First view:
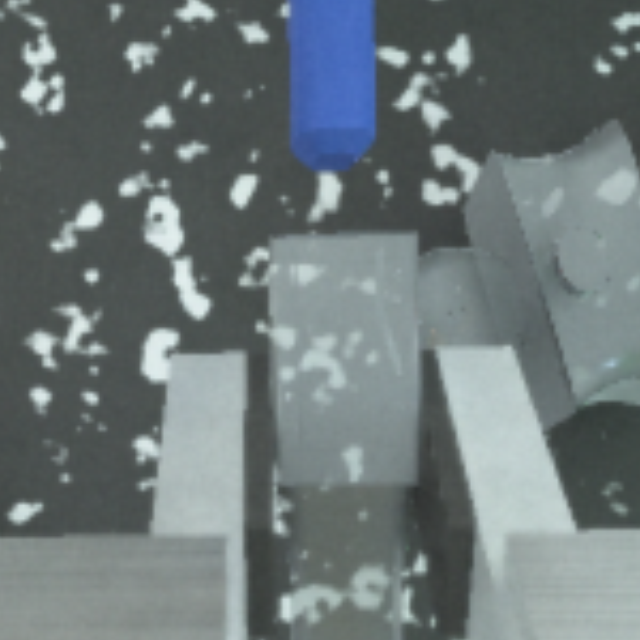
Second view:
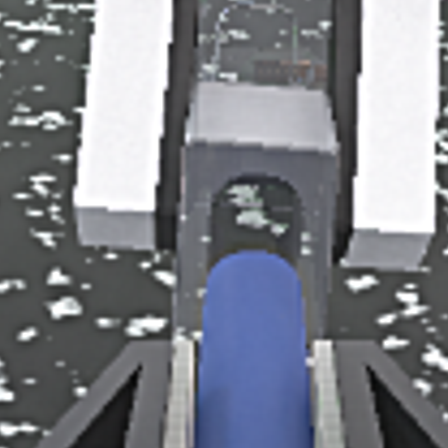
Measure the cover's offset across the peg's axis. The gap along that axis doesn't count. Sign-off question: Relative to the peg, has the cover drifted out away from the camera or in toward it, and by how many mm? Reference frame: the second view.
In toward the camera, 3 mm
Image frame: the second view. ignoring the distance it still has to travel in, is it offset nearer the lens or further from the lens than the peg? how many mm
nearer the lens, 3 mm
